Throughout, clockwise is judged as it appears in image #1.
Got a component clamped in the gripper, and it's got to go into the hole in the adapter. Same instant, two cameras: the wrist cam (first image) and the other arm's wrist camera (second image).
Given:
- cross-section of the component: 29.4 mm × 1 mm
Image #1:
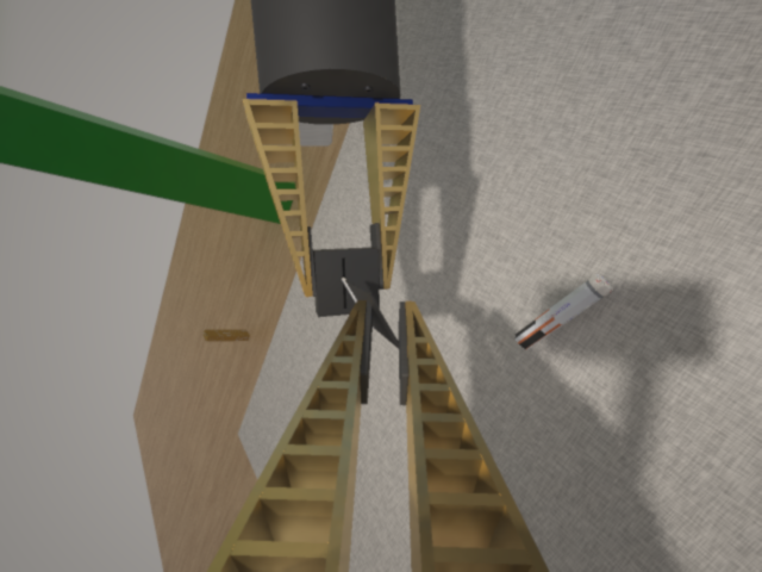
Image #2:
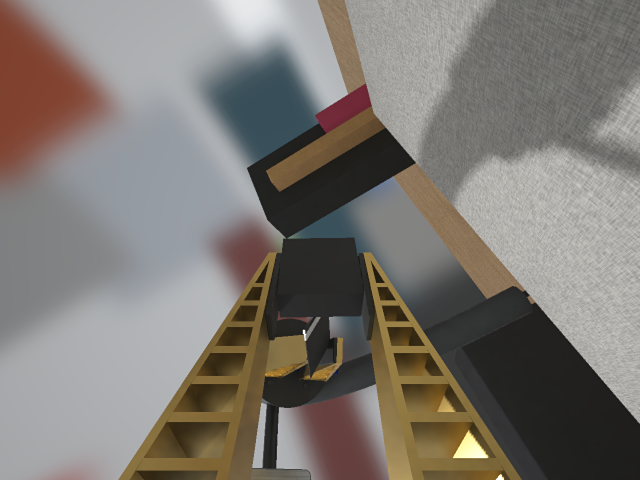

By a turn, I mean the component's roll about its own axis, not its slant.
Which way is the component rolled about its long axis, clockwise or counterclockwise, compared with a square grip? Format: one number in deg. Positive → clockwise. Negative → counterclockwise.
-31

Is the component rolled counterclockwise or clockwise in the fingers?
counterclockwise

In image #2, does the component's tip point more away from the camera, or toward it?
toward
